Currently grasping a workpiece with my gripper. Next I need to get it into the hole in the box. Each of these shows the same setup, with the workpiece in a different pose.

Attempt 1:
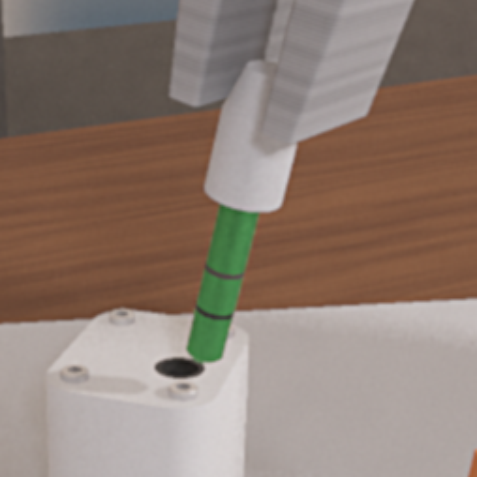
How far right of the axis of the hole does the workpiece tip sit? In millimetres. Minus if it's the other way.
4.0

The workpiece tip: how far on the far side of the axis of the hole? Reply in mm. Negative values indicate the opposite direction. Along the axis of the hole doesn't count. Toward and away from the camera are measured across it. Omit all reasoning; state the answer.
-9.2

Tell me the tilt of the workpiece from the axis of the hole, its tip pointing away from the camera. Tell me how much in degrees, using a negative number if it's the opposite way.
6
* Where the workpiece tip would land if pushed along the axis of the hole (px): [202, 392]

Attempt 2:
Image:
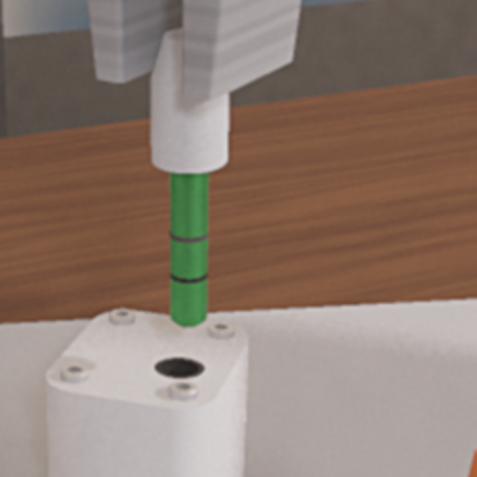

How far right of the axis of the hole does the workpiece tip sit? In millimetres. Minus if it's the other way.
1.4

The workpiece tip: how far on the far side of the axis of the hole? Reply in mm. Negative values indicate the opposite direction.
-2.5

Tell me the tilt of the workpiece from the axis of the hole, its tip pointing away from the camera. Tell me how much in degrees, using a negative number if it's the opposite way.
6
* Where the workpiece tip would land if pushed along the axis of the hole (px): [187, 374]

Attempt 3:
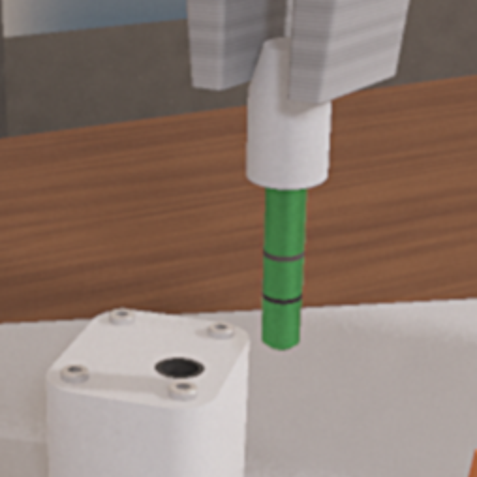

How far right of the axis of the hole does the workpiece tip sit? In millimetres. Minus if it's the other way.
16.8

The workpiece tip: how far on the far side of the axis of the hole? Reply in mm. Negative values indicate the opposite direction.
-8.8

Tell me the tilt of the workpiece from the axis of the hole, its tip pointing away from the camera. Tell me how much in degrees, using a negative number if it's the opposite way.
5
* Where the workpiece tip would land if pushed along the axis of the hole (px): [277, 395]

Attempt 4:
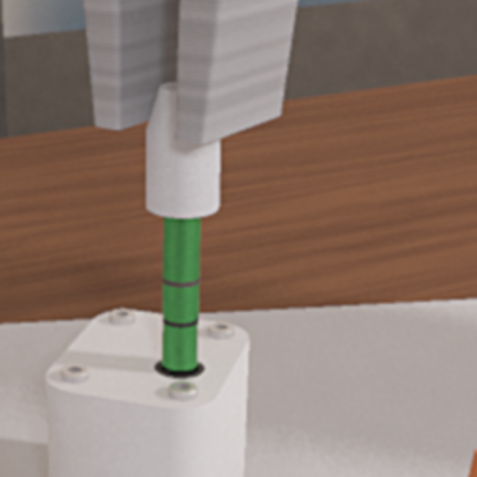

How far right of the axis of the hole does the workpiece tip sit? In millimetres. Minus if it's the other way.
0.0

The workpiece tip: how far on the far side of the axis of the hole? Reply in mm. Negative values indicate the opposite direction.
0.0

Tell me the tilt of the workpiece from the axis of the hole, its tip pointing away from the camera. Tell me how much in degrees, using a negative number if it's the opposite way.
0
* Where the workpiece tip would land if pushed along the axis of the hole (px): [179, 368]

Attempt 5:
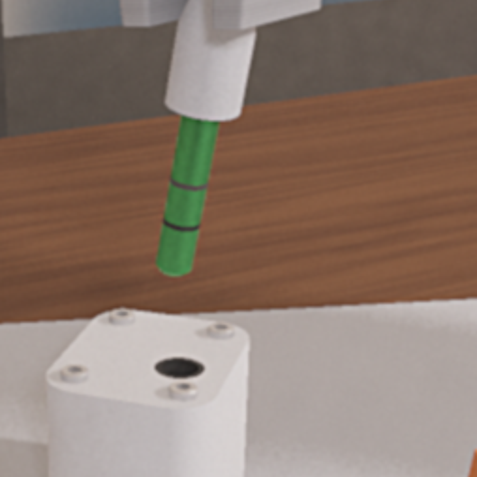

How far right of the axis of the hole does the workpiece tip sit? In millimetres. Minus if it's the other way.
-1.5

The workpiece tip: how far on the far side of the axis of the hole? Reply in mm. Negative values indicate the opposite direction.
1.2

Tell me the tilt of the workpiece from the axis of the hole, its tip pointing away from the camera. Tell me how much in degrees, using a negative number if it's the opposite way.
6
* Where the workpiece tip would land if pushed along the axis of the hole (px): [171, 364]

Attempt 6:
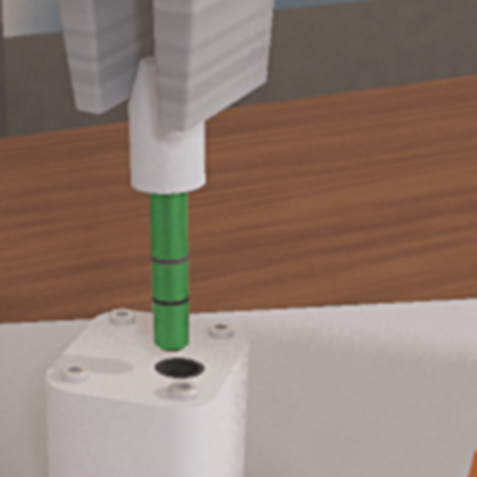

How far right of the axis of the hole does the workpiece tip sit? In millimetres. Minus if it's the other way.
-1.4

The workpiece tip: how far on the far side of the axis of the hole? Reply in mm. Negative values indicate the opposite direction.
-1.7

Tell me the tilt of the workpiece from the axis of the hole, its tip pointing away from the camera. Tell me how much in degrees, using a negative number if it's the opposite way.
0
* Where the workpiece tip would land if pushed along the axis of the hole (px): [171, 372]

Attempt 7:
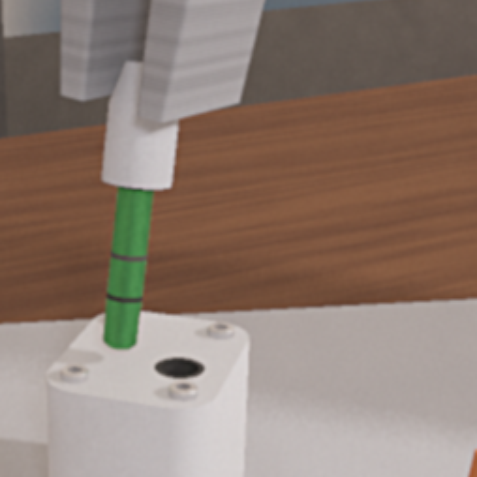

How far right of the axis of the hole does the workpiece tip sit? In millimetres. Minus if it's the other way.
-10.7

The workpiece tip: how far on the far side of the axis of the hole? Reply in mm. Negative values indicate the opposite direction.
2.2

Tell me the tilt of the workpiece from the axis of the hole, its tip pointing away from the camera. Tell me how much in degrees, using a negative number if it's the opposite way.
-8
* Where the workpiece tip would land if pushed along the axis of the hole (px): [119, 361]

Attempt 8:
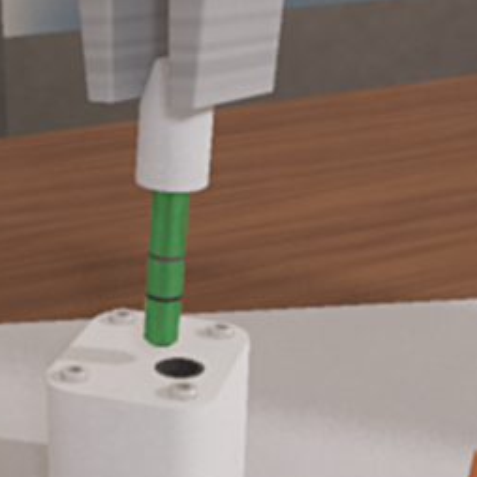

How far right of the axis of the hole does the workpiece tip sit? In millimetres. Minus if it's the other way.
-3.4

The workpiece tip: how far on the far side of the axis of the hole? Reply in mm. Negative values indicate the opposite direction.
2.4

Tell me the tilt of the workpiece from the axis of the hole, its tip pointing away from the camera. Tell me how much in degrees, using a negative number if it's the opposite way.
-1
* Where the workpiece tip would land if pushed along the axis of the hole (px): [160, 361]
